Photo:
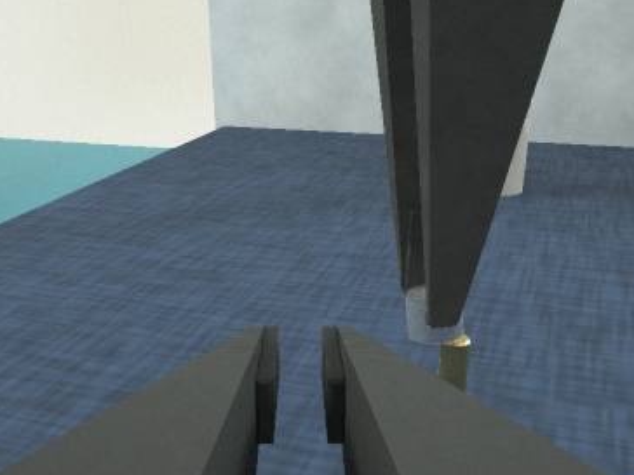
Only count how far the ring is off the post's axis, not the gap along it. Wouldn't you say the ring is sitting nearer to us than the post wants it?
Yes
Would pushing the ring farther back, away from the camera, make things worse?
No
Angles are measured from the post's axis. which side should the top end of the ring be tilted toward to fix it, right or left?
right
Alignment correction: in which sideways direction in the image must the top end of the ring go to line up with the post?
Right
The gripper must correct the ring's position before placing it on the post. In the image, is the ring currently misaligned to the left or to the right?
To the left
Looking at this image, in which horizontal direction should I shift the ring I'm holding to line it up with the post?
To the right.
